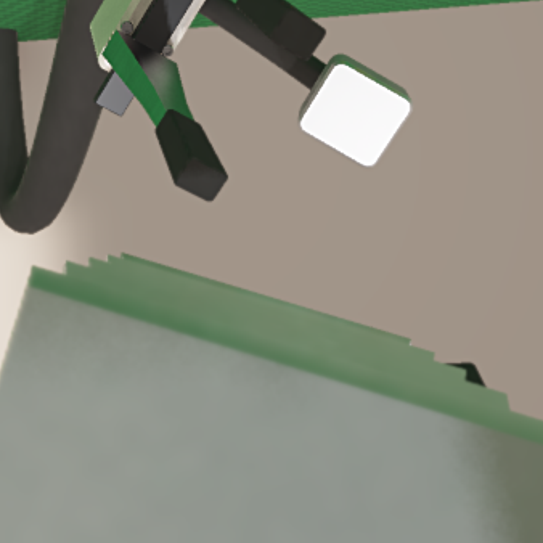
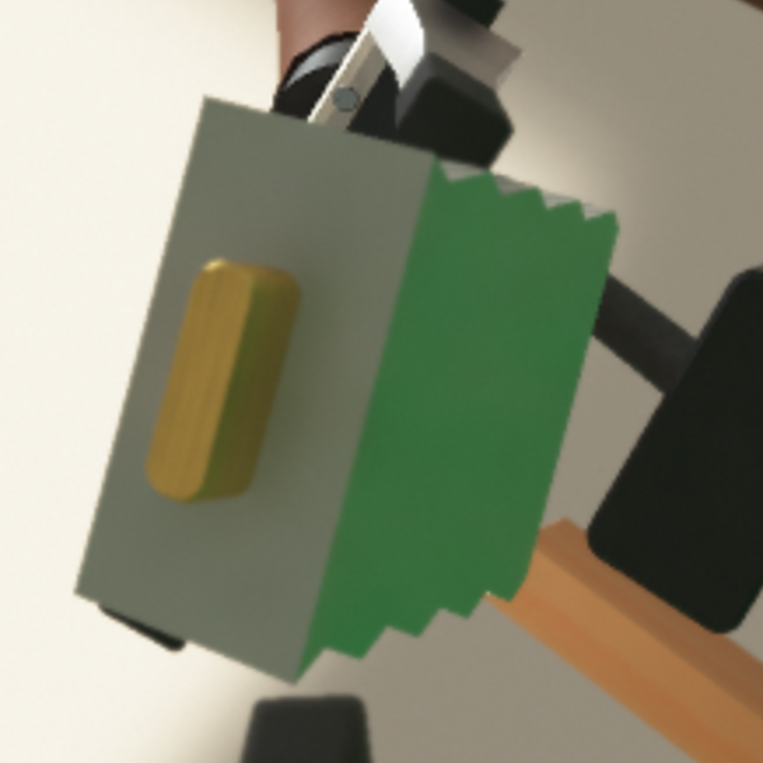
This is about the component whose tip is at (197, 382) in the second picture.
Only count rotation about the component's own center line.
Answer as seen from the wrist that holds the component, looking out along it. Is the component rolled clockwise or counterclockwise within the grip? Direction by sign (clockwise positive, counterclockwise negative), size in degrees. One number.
19

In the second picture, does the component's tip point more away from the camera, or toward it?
Toward

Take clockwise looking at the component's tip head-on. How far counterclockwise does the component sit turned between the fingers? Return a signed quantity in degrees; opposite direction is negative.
19

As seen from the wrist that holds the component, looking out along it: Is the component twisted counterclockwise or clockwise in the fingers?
Clockwise
